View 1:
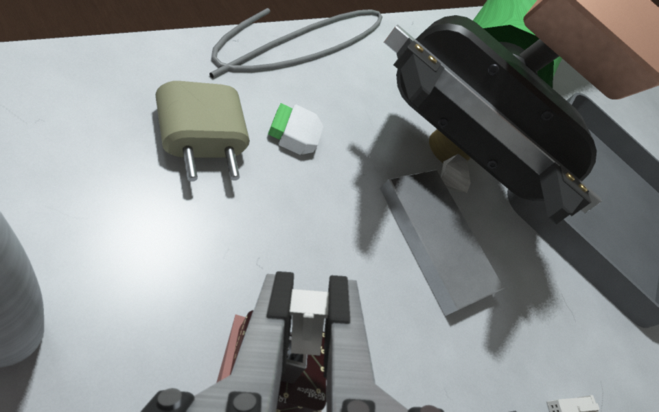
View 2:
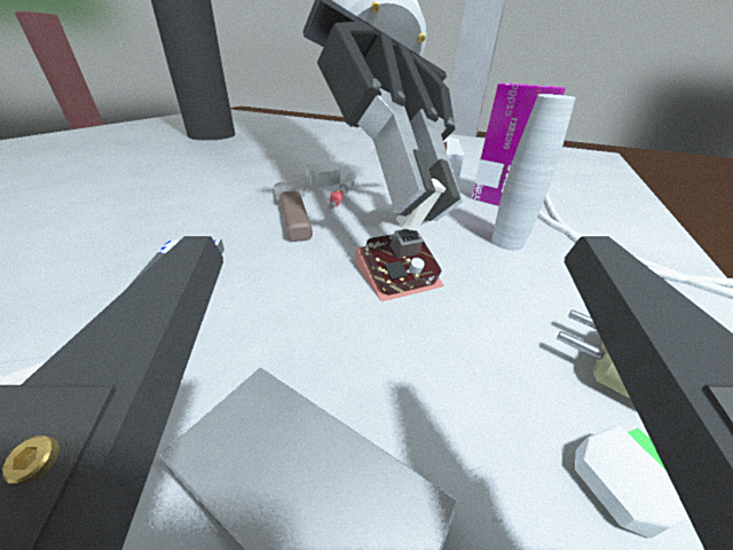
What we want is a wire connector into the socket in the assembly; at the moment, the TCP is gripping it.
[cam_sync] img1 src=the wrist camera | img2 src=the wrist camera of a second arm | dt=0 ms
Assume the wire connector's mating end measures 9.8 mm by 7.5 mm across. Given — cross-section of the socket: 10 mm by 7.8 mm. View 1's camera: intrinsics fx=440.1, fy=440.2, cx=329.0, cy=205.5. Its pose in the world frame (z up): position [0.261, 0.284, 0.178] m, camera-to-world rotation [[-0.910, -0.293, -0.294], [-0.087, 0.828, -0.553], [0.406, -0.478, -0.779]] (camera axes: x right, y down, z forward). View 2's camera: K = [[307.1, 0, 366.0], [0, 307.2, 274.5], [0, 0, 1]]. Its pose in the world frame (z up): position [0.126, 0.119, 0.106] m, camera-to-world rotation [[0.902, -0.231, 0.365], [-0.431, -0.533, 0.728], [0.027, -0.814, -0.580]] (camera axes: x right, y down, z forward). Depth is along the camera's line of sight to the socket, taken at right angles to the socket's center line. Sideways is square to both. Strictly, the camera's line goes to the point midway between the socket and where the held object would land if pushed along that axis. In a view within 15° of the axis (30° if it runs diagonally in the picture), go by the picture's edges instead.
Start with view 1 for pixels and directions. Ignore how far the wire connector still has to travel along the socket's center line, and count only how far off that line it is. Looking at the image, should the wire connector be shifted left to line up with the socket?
Yes

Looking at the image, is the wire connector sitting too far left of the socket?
No

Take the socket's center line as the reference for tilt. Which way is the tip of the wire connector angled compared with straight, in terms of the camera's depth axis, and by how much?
Away from the camera, 15°

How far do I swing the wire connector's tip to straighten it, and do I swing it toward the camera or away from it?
15°, toward the camera

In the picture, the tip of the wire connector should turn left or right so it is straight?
left

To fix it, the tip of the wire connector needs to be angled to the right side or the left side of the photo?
It needs to be angled to the left side.
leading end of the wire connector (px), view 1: [306, 344]
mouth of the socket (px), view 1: [290, 349]
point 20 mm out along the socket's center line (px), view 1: [313, 317]
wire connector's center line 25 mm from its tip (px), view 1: [309, 303]
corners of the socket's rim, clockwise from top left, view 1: [278, 336], [304, 343], [302, 363], [276, 355]
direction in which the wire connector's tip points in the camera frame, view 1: [-0.08, 0.72, 0.69]
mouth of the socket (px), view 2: [409, 235]
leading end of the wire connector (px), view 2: [406, 225]
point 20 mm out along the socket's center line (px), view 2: [419, 206]
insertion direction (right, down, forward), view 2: [-0.14, 0.60, 0.79]
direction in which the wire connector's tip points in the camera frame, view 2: [-0.43, 0.71, 0.56]
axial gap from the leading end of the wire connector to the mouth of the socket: 0.0070 m
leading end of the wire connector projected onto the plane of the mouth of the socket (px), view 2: [402, 234]
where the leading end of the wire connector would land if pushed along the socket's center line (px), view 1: [298, 355]
